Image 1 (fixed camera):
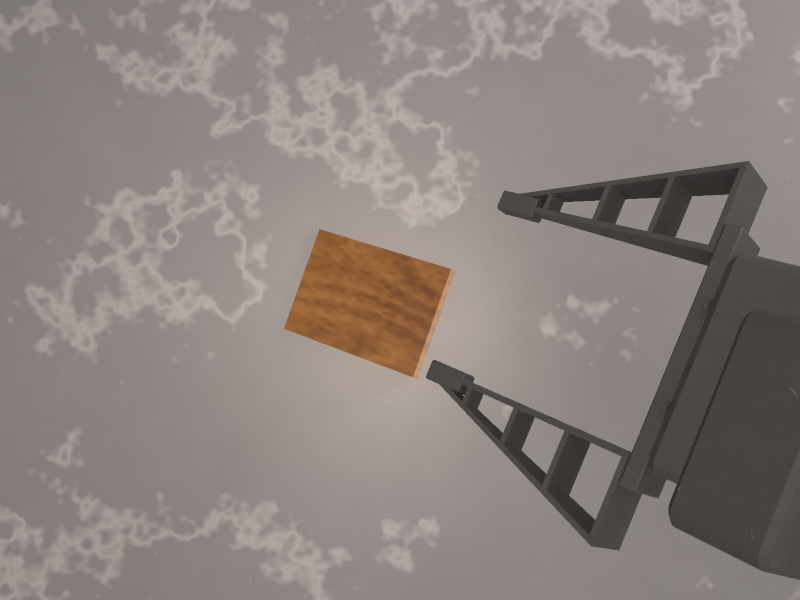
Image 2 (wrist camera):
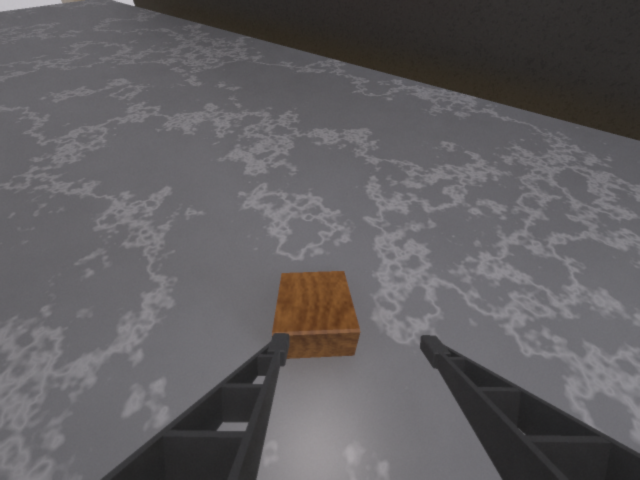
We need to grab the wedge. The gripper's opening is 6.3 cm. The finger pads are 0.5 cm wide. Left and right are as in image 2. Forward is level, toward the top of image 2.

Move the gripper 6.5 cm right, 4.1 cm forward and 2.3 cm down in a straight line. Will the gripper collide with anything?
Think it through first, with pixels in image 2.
Path of the gripper's tip: (354, 341) to (448, 293)
Height above the table: 3.7 cm to 1.5 cm
After 1.3 cm, a finger hits the wedge at (297, 334).
Answer: Yes.
